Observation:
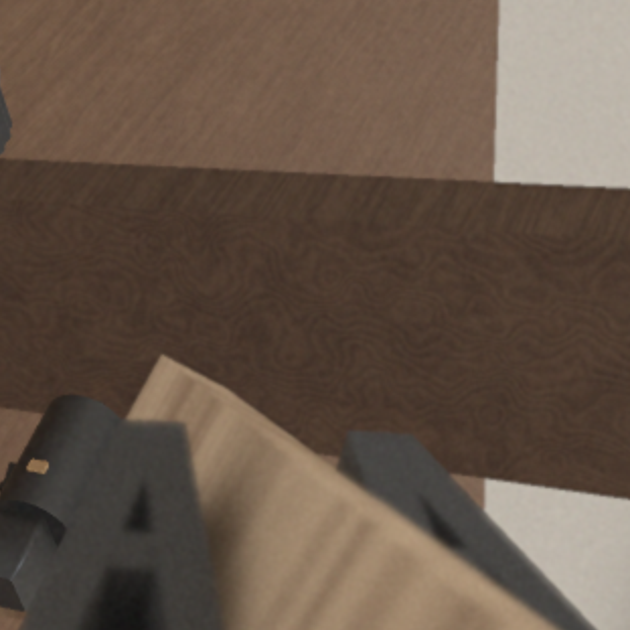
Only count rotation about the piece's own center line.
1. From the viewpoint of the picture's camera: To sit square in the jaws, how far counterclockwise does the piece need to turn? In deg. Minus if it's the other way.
24

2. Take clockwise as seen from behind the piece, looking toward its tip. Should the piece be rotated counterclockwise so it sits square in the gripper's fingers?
yes

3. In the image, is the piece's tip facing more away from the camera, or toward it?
away

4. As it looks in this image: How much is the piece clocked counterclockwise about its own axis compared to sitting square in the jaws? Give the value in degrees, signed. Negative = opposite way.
-24
